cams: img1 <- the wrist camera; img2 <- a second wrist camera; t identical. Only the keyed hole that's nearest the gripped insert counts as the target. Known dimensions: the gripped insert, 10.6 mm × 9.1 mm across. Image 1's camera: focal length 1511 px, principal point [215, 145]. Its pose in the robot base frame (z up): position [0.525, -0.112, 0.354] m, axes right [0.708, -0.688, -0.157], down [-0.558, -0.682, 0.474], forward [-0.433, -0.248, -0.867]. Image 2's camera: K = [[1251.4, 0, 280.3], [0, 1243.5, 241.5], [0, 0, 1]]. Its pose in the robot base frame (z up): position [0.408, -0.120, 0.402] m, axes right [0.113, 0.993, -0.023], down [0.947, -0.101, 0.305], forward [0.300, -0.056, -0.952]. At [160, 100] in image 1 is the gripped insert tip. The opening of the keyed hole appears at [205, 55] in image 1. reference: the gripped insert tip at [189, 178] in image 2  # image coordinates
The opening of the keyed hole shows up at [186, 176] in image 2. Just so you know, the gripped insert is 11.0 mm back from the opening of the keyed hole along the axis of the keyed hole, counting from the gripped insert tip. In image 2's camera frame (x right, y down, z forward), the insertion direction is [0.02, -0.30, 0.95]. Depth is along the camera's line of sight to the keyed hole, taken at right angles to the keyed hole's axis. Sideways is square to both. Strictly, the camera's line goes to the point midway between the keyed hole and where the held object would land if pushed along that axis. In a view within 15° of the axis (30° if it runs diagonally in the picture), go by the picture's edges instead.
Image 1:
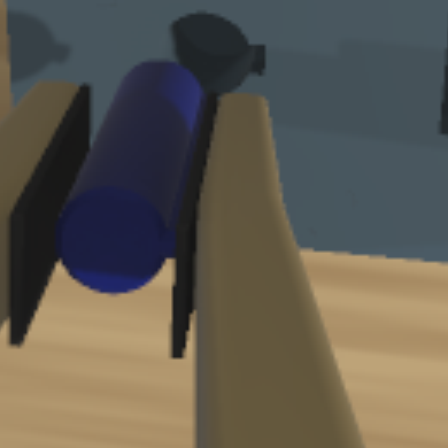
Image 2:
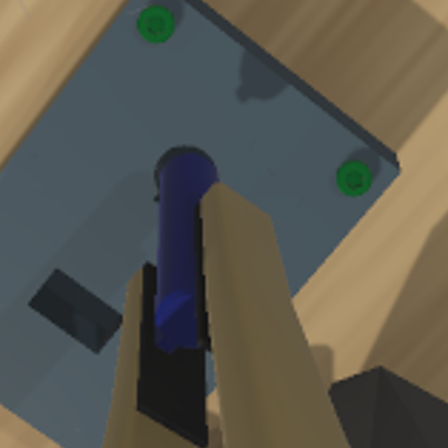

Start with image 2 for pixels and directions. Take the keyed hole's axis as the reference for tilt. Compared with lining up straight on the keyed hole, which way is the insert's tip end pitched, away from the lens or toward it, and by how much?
Toward the lens, 9°
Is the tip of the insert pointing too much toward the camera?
Yes
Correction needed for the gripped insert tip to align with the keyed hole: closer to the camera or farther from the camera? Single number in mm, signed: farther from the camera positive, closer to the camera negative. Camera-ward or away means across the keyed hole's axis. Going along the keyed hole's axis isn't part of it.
2.9
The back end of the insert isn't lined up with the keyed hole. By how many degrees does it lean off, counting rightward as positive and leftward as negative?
+9°
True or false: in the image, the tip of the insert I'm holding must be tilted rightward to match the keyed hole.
True
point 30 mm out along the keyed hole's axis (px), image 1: [153, 190]
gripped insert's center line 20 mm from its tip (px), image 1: [139, 159]
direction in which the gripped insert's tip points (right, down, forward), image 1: [0.06, -0.30, 0.95]
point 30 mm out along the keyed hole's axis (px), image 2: [165, 229]
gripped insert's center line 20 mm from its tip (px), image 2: [190, 240]
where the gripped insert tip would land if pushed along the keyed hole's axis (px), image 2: [195, 161]
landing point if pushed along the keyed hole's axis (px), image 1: [178, 56]
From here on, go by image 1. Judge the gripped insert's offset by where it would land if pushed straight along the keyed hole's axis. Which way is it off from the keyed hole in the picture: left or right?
Left
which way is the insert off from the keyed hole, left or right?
left
